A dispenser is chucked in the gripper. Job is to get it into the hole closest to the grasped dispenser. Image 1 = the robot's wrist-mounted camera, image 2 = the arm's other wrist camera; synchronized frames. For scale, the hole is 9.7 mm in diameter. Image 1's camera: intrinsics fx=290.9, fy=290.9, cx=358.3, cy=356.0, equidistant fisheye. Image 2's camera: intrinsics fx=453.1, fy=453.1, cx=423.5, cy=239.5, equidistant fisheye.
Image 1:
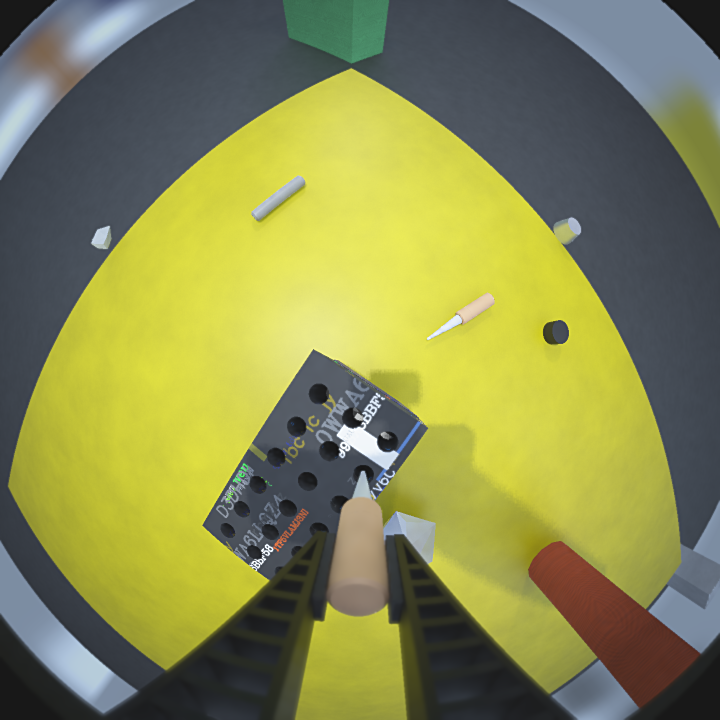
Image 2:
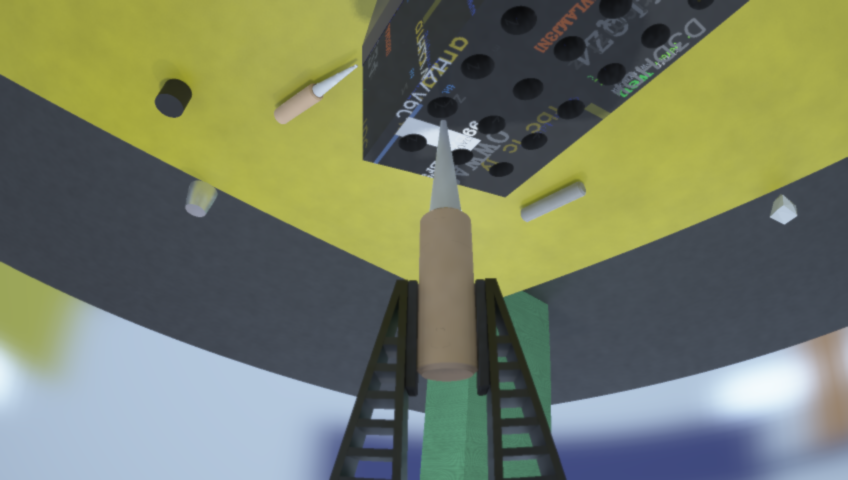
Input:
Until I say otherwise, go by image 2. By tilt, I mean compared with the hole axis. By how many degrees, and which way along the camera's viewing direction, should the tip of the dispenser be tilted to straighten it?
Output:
6.0° toward the camera

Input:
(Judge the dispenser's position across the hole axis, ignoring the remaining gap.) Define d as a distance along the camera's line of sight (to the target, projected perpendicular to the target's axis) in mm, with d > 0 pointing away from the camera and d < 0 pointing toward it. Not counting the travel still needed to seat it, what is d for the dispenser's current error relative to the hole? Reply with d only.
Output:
2.2

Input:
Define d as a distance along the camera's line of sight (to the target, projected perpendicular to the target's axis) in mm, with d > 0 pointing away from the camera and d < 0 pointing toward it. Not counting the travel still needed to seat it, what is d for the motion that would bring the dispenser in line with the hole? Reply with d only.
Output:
-2.2

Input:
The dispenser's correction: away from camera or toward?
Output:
Toward the camera.

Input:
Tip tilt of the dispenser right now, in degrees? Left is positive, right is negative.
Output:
-4.6°

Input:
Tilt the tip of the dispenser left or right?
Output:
Left

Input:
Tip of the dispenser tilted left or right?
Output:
Right
